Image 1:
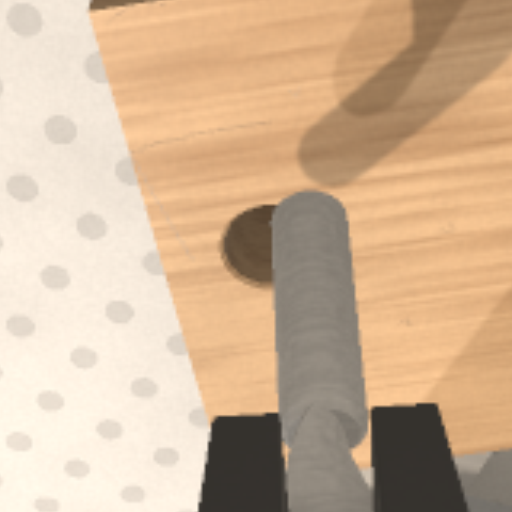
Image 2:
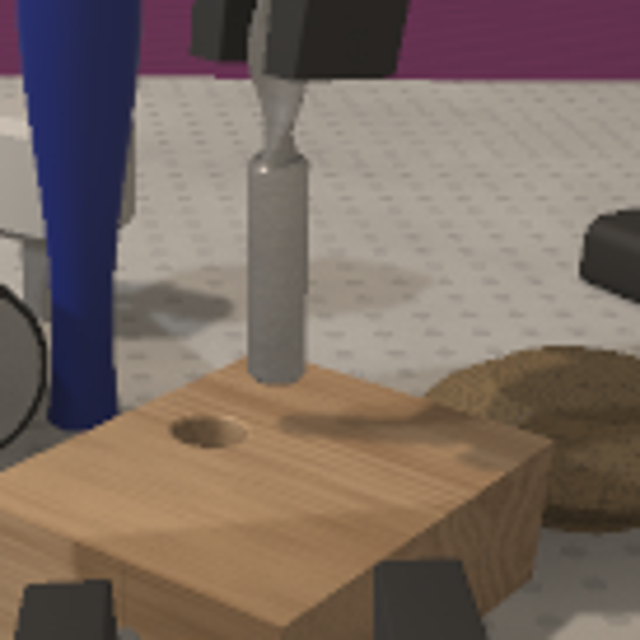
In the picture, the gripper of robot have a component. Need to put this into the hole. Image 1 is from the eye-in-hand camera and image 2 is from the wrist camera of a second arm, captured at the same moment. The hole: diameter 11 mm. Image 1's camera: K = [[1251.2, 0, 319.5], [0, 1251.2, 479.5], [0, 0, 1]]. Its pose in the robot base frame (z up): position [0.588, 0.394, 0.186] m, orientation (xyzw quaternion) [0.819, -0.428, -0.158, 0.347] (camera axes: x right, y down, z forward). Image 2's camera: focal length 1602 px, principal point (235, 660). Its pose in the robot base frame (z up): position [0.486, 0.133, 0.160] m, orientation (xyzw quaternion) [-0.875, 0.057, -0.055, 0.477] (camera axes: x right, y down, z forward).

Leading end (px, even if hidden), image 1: (309, 217)
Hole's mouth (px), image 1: (270, 247)
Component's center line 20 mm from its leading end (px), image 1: (318, 344)
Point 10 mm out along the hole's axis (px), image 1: (271, 298)
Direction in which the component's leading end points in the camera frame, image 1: [-0.05, -0.76, 0.65]
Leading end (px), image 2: (277, 376)
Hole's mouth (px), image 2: (210, 430)
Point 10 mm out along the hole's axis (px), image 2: (212, 365)
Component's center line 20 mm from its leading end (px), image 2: (277, 243)
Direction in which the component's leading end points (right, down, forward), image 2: [0.01, 0.81, 0.59]
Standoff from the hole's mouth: 8 mm
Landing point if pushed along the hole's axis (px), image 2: (274, 423)
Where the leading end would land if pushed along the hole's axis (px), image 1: (307, 180)
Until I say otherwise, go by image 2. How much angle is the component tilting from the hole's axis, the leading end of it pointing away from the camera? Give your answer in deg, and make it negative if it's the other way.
4
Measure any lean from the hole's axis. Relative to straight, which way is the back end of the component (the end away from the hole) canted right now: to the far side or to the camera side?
Camera side
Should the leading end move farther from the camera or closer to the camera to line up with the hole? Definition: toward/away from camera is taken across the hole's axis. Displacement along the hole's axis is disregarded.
Closer
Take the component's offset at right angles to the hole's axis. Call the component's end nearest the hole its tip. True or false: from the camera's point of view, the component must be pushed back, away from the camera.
False
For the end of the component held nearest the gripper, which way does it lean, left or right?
left
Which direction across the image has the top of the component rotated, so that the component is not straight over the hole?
Left
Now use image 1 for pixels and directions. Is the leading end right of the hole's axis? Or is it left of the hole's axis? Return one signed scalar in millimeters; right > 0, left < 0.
4
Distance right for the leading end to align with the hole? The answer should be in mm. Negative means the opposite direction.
-4
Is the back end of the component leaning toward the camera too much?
No
